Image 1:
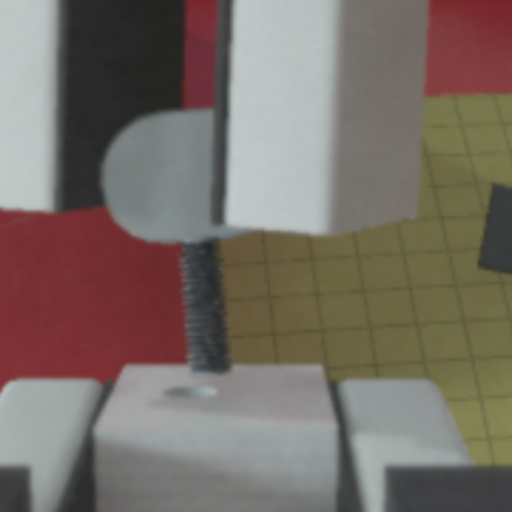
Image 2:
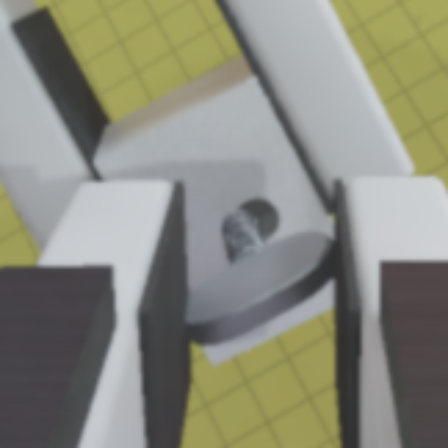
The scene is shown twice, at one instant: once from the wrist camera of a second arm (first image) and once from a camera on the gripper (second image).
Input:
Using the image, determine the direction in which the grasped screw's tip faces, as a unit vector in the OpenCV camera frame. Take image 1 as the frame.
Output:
[0.08, 0.97, 0.24]
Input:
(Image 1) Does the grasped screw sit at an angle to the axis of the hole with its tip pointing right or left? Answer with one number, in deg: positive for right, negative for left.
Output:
4
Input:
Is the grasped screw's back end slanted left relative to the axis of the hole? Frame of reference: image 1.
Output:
Yes
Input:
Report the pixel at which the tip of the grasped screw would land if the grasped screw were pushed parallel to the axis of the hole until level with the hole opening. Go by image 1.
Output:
(211, 393)
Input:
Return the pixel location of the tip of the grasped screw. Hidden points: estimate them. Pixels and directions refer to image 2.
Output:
(238, 228)
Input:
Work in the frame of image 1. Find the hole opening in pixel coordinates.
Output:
(189, 391)
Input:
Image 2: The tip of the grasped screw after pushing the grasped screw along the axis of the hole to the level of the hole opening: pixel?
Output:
(238, 222)
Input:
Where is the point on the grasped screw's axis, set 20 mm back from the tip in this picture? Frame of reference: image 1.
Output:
(191, 141)
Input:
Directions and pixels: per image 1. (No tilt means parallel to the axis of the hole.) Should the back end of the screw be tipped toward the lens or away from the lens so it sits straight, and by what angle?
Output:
Toward the lens, 3°
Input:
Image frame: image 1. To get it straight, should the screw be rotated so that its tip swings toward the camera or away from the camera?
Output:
Away from the camera
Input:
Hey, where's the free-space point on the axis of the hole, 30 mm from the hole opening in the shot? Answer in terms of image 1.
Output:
(187, 43)
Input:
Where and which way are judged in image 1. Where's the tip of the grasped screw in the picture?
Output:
(210, 373)
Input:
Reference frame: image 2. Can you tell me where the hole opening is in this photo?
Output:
(257, 220)
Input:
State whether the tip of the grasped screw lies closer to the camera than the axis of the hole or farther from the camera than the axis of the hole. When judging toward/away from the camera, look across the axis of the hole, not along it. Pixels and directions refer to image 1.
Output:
Closer
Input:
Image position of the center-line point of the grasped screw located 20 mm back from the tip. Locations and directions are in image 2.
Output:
(262, 298)
